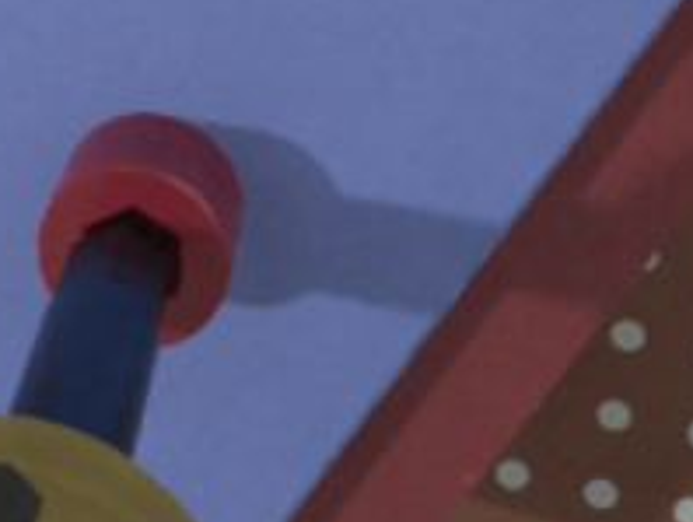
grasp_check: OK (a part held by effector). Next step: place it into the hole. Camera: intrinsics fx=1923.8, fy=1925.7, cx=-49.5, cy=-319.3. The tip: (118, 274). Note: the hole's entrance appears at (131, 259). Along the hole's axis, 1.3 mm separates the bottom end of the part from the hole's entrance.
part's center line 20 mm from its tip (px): (79, 406)
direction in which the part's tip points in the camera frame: [0.22, -0.16, 0.96]
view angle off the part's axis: 27°
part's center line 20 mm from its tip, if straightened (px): (74, 402)
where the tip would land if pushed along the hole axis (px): (121, 267)
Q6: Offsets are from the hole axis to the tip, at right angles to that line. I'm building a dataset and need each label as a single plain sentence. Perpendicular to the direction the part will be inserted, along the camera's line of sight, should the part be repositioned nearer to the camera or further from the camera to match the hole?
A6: It should be repositioned nearer to the camera.
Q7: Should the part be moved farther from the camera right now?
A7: No
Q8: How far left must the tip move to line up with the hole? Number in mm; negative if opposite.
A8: -0.6
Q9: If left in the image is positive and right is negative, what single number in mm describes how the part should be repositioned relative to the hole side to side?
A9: -0.6 mm
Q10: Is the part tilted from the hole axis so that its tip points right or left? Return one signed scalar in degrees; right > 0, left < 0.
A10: -1
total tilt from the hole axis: 1°
